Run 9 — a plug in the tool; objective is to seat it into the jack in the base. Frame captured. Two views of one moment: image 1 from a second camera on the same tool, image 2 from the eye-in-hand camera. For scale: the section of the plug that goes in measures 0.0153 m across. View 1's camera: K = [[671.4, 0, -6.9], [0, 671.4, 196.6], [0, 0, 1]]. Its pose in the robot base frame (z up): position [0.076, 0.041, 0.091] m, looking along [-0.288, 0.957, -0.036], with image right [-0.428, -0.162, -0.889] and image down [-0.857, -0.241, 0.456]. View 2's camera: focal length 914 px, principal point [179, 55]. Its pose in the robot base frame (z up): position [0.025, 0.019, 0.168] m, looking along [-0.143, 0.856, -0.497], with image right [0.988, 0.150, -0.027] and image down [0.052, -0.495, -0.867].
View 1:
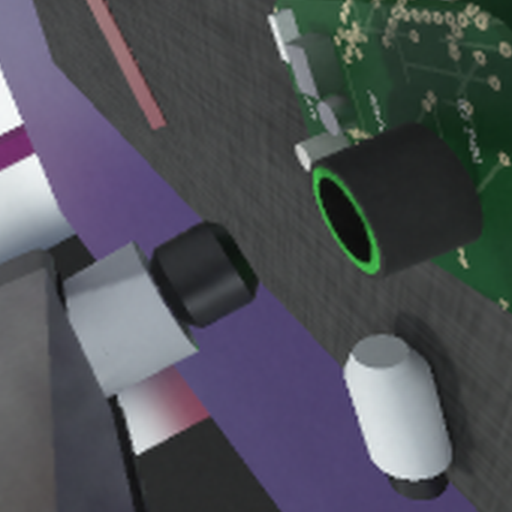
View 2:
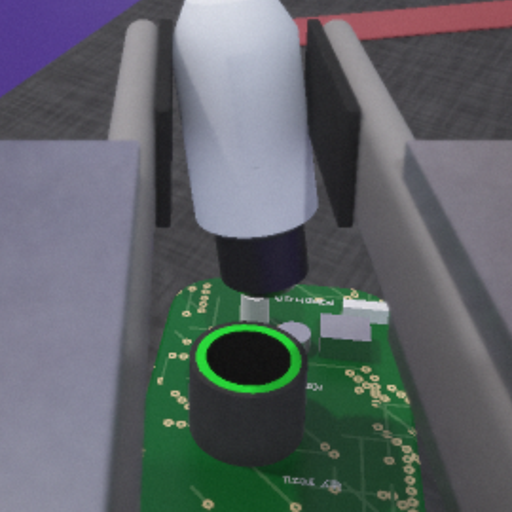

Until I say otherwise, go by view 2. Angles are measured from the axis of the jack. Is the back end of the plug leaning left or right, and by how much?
Left, 9°

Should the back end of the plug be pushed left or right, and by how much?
Right, 9°

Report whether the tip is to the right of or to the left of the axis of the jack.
right

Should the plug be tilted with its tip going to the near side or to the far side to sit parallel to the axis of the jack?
far side

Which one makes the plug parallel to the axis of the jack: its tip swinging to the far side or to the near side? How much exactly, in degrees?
far side, 4 degrees

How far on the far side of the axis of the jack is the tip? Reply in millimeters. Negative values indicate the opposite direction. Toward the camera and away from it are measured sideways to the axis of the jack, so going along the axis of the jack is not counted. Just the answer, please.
-2.1

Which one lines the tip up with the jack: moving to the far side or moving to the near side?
far side
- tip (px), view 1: [241, 253]
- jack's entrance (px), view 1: [344, 219]
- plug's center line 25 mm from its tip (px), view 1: [109, 325]
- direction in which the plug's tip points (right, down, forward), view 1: [0.83, -0.52, -0.23]
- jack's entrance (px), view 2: [248, 357]
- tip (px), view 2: [266, 282]
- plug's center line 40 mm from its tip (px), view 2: [236, 62]
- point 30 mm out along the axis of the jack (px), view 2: [252, 211]
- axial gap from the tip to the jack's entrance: 17.6 mm
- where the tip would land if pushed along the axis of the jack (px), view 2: [263, 365]
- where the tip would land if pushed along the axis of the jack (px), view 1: [345, 209]
